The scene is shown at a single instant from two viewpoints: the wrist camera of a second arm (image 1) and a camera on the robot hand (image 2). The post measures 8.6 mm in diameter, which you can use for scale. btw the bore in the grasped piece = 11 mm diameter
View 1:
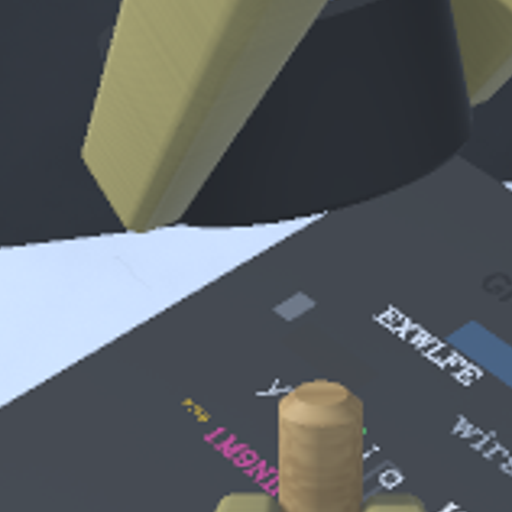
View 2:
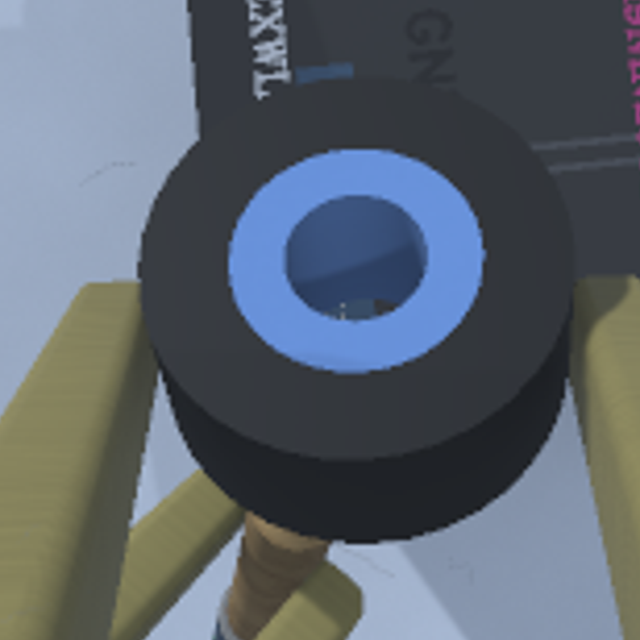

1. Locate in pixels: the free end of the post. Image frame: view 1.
(321, 393)
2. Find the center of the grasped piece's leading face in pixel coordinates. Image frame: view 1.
(309, 166)
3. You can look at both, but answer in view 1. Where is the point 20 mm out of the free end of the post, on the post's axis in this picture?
(321, 204)
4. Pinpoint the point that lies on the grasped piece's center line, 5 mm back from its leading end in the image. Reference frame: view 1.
(297, 118)
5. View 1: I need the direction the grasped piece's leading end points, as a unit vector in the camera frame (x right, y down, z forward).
[0.22, 0.88, 0.42]
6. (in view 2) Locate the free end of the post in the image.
(298, 499)
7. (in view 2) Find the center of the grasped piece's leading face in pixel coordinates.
(367, 357)
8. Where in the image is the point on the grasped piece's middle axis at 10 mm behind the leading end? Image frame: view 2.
(360, 300)
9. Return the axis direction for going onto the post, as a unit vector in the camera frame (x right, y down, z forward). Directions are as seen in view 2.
[-0.11, 0.39, 0.92]
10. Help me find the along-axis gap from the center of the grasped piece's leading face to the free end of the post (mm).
20.9
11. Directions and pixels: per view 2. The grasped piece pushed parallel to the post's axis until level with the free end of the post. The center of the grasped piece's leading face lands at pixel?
(345, 423)
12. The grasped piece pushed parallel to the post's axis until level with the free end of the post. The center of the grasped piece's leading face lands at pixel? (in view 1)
(309, 358)
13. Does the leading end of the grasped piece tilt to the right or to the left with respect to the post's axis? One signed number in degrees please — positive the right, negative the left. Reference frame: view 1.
13
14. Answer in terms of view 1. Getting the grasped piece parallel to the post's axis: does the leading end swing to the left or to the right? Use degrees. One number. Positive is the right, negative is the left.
-13
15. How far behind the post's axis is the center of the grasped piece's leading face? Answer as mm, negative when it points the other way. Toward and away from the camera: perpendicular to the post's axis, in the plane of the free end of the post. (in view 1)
8.2
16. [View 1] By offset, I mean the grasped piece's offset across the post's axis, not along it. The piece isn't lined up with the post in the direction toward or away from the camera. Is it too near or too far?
Too far
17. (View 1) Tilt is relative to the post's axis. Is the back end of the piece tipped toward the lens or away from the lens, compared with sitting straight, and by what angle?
Away from the lens, 2°
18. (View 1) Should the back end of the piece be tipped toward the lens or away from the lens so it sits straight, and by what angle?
Toward the lens, 2°
